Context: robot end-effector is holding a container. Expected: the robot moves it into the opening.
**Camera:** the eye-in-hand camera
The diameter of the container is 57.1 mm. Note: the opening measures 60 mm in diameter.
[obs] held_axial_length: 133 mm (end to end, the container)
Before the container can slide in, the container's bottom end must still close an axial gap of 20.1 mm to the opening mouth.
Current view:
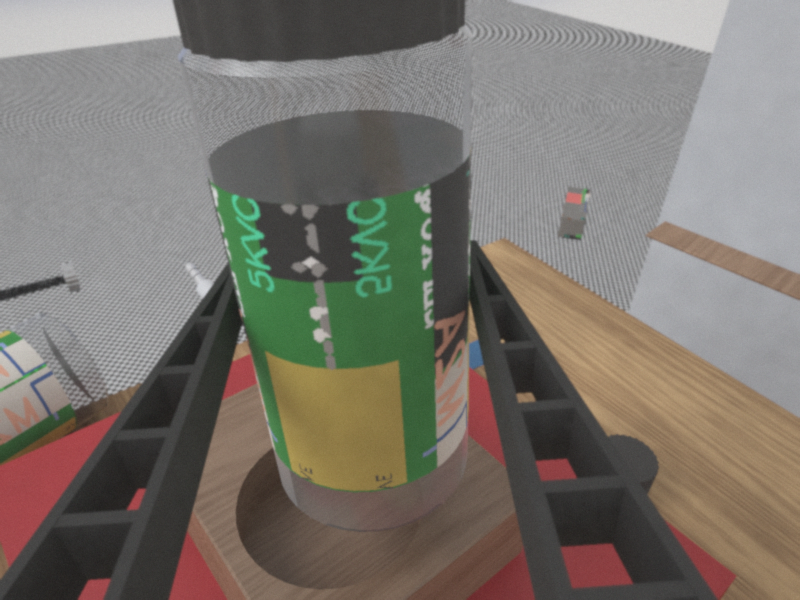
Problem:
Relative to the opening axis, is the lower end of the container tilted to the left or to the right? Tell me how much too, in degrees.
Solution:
5° right
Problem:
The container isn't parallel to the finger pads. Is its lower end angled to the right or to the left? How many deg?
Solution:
1° left
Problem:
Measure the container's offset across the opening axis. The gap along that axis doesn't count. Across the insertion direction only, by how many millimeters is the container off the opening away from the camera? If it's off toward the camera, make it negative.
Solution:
+0.6 mm
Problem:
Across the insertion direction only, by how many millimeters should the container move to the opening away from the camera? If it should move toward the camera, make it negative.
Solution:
-0.6 mm
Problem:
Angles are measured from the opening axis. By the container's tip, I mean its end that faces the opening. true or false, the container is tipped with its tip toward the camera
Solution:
true
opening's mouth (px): (330, 498)
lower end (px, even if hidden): (373, 454)
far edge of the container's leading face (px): (370, 395)
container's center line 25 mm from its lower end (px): (366, 393)
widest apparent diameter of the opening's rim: 188 px
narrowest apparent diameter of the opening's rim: 159 px
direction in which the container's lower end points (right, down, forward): [0.05, 0.83, 0.55]
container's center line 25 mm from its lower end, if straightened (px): (374, 397)
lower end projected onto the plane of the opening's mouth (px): (373, 494)
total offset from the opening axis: 13.9 mm
